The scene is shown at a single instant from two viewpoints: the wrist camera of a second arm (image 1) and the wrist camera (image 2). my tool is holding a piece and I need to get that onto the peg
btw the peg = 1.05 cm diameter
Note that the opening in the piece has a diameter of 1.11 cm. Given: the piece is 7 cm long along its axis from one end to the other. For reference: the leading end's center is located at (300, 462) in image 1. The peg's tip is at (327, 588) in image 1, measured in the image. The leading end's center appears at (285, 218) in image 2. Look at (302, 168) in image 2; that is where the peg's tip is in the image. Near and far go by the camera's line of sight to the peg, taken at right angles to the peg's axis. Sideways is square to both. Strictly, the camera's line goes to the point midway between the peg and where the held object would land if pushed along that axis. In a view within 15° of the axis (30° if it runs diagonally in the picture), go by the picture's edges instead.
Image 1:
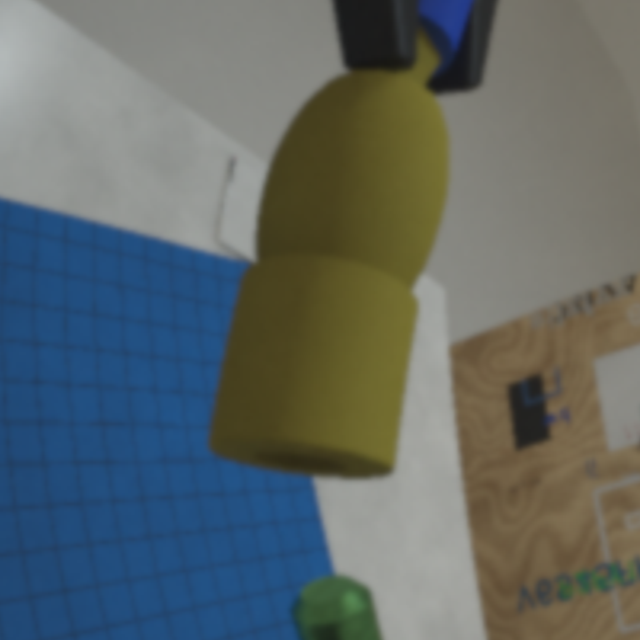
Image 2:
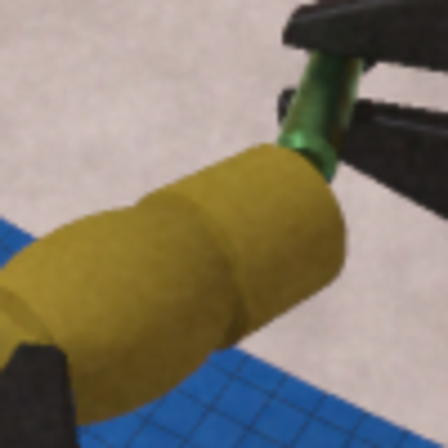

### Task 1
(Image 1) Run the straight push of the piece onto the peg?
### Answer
Not yet. Tilt the piece's rear end 19° left and 25° toward the camera, pivoting on its leading end. Then guide it straight on.
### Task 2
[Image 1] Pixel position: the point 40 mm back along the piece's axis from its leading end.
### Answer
(368, 146)
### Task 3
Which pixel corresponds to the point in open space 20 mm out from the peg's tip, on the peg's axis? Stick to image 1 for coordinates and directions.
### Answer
(292, 422)
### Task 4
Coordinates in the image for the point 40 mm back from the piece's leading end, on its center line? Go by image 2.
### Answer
(61, 337)
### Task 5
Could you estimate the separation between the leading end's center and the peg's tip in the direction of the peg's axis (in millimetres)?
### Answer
15.4 mm
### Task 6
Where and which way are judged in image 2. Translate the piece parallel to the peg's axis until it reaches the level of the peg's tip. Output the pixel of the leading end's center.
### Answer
(301, 168)
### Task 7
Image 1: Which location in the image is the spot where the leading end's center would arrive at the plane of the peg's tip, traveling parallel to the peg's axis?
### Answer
(328, 587)
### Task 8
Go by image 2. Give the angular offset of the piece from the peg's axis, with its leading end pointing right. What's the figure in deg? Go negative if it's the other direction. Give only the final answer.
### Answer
30
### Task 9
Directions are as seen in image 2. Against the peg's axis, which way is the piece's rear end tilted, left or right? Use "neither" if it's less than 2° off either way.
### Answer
Left
